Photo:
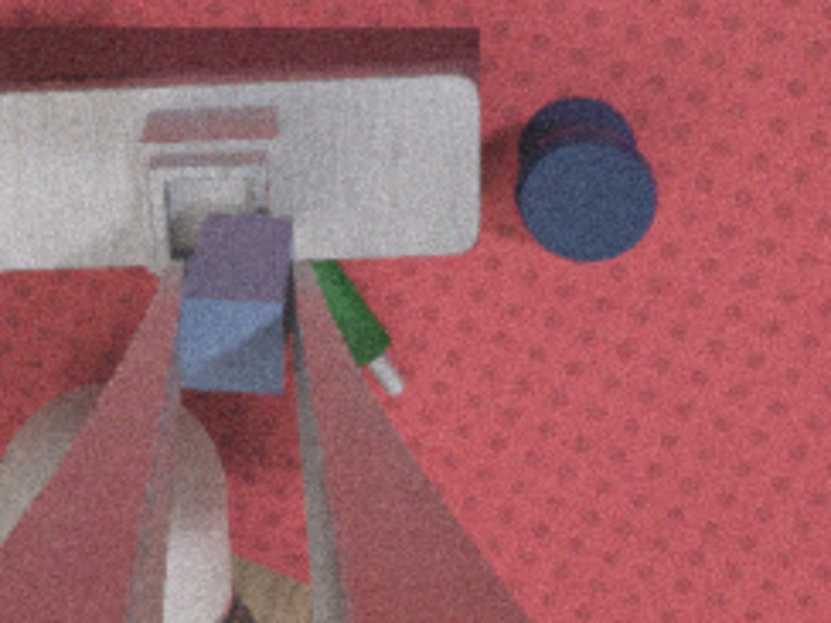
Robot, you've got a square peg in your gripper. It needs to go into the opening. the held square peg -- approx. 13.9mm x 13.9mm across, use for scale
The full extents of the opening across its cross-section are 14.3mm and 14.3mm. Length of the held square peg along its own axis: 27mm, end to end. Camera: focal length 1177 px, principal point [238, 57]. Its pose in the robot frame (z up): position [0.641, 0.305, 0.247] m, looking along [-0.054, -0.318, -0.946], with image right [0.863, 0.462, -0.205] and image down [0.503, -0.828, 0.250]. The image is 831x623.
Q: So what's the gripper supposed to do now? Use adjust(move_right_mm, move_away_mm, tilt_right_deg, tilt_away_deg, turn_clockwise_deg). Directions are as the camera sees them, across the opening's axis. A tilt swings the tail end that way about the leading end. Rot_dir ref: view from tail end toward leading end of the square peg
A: adjust(-6.9, -0.5, 4, -4, -3)

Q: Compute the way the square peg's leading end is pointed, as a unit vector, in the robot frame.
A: [-0.11, 0.00, -0.99]

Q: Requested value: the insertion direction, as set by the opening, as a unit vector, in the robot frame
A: [-0.16, -0.09, -0.98]

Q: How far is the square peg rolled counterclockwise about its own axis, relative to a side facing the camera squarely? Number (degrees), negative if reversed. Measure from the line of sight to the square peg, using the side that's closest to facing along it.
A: 11

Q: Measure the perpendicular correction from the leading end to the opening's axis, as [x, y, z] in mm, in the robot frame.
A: [-6.4, -2.3, 1.2]

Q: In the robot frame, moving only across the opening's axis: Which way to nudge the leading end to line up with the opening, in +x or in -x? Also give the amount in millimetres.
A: -x, 6.4 mm
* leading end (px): [250, 254]
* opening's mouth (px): [210, 221]
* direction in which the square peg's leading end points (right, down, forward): [0.10, -0.30, 0.95]
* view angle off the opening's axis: 22°
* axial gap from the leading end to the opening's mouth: 11.3 mm
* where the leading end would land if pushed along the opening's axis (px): [251, 227]
